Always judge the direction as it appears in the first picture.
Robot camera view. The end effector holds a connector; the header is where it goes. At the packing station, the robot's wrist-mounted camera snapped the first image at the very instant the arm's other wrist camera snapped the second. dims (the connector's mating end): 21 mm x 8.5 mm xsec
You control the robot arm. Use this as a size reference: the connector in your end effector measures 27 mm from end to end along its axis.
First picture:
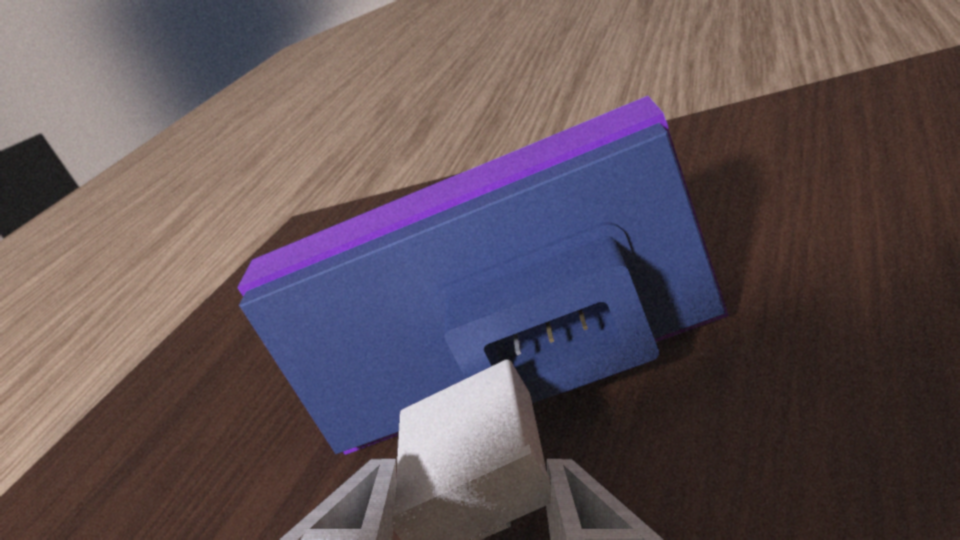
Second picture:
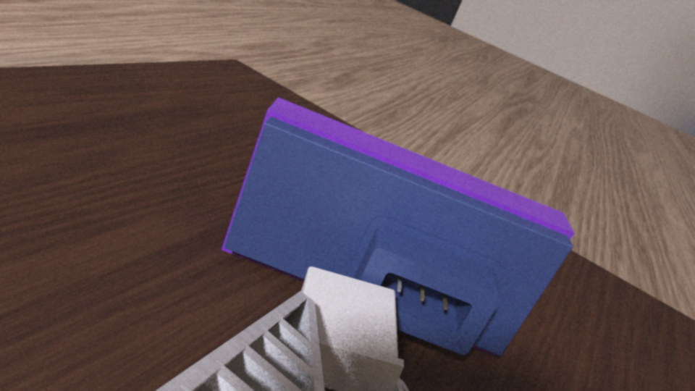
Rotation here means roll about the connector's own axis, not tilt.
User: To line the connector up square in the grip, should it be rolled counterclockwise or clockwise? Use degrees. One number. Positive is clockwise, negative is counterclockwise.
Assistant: 28

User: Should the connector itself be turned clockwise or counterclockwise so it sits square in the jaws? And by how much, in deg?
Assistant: Clockwise, 28°
